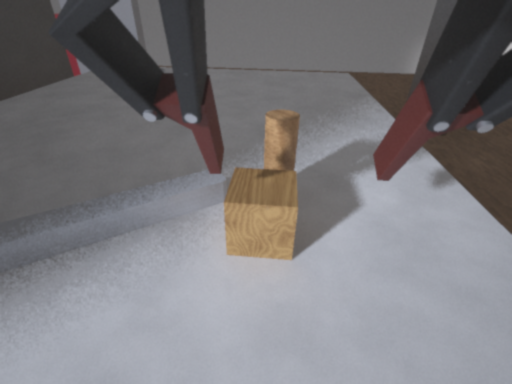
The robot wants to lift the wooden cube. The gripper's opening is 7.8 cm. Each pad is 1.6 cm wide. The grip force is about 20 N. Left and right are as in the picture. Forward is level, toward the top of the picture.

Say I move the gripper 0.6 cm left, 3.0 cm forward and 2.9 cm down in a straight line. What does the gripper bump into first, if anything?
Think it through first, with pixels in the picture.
Path of the gripper's tip: (298, 163) to (279, 182)
Height above the table: 5.8 cm to 2.9 cm
Nothing is in the way.
Answer: Nothing
